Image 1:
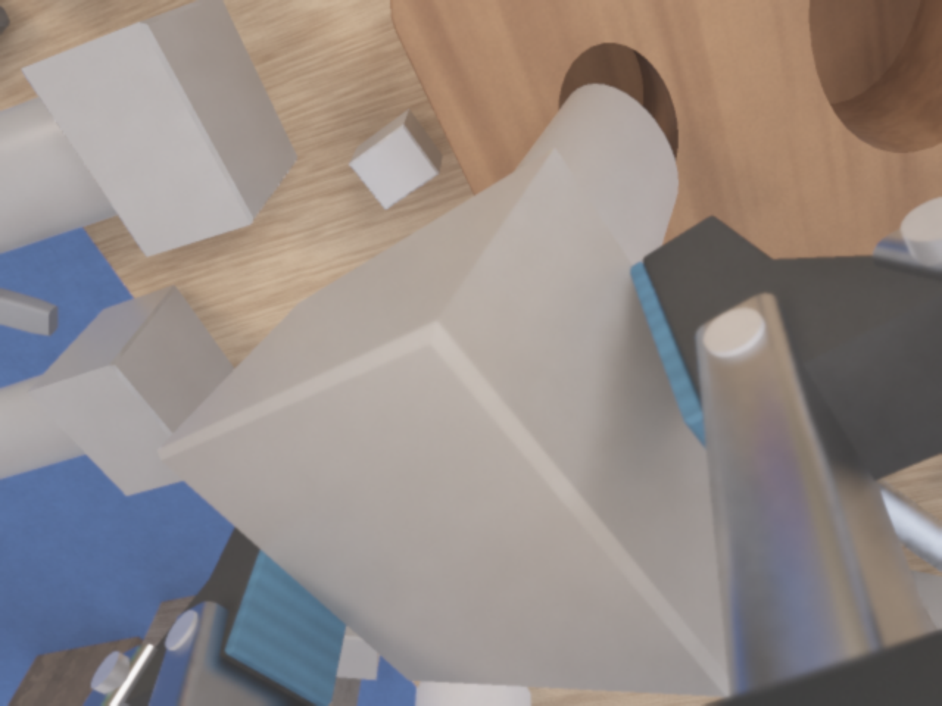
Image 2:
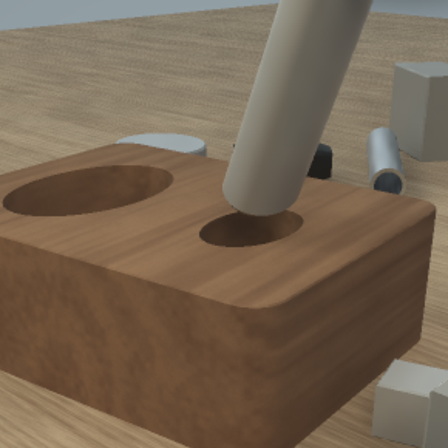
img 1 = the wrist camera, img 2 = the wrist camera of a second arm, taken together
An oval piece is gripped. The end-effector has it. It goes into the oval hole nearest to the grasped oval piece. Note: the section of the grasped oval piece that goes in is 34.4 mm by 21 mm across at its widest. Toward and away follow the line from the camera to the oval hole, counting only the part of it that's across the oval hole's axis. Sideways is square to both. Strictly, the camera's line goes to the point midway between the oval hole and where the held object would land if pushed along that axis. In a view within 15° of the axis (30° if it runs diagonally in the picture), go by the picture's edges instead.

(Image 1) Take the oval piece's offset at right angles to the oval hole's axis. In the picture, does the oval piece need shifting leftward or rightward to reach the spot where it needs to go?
It needs shifting rightward.

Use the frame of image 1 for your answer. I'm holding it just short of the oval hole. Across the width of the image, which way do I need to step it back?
To the right.

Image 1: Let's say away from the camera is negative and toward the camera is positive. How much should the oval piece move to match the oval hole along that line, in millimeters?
+1.1 mm

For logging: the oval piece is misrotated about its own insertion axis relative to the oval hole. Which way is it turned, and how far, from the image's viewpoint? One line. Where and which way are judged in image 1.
counterclockwise 13.4 degrees

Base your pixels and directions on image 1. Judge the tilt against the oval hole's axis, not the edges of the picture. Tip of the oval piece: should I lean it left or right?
Left.
